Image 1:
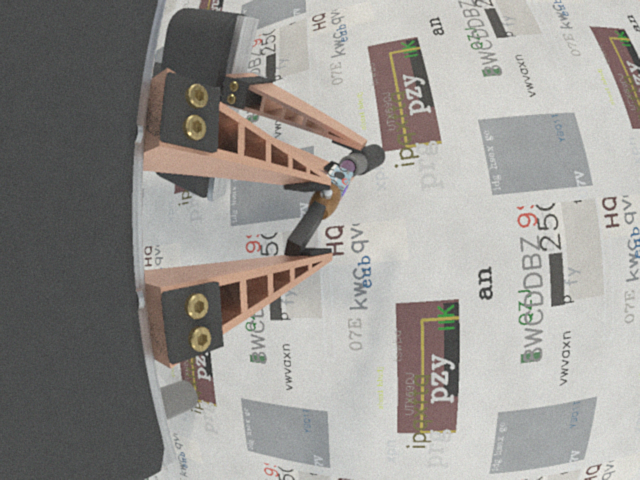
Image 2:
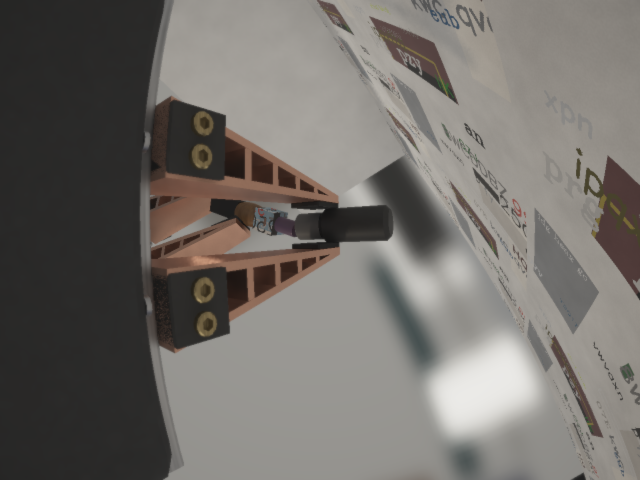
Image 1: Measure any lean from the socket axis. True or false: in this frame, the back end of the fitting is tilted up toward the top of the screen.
False

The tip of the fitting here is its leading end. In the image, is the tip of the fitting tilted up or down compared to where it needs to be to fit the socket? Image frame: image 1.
up

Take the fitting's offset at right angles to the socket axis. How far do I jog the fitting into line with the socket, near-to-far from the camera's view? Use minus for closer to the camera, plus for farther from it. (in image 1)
+1.2 mm

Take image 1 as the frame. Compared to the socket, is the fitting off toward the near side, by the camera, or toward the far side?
Toward the near side, 1.2 mm.

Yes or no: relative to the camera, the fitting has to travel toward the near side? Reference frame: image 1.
No

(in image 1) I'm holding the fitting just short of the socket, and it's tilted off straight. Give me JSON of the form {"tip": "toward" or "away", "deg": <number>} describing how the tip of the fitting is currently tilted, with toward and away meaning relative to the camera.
{"tip": "toward", "deg": 6}

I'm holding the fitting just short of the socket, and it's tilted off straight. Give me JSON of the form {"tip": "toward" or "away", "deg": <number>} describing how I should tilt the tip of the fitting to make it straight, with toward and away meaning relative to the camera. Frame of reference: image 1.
{"tip": "away", "deg": 6}

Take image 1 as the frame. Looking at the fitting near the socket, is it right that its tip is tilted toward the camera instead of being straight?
Yes
